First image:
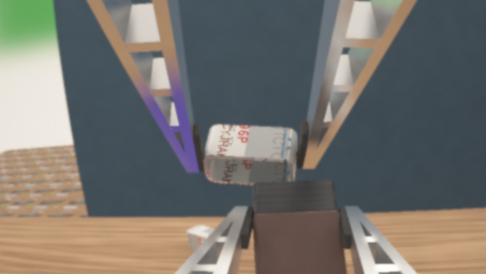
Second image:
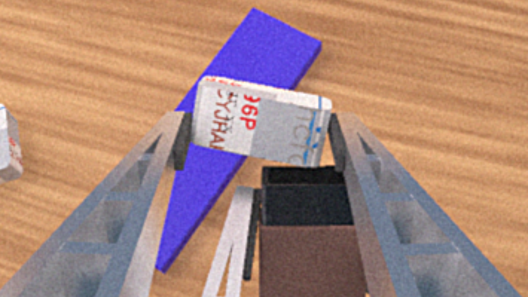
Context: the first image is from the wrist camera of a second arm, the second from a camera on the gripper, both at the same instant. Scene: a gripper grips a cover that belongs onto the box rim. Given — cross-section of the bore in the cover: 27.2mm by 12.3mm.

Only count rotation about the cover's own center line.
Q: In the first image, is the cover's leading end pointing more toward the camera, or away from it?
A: Toward
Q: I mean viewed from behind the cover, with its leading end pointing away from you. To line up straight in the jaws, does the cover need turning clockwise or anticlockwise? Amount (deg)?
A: Anticlockwise, 5 degrees
